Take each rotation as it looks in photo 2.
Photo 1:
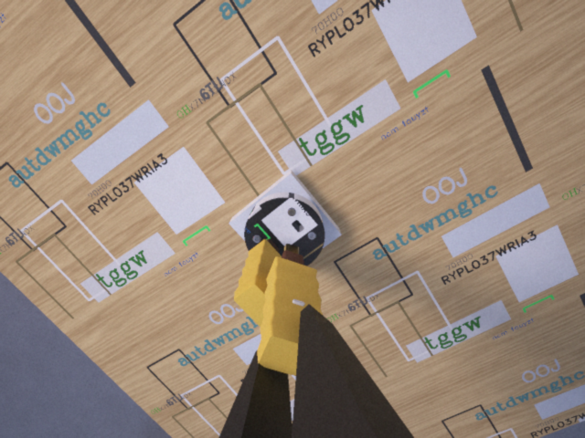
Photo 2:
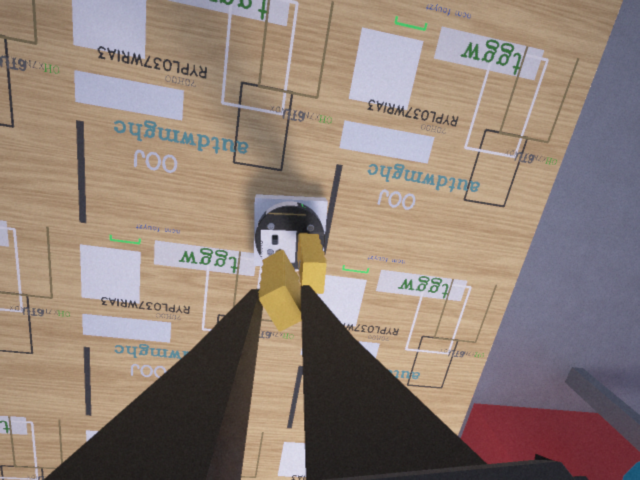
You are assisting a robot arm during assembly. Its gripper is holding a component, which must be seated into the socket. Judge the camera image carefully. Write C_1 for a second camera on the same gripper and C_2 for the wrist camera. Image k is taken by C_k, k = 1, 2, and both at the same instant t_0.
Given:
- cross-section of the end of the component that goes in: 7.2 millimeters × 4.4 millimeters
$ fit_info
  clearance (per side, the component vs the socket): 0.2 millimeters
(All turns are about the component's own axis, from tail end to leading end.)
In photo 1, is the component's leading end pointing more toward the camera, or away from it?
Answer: Away

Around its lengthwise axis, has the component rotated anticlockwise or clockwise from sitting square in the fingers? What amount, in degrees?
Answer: Anticlockwise, 23°
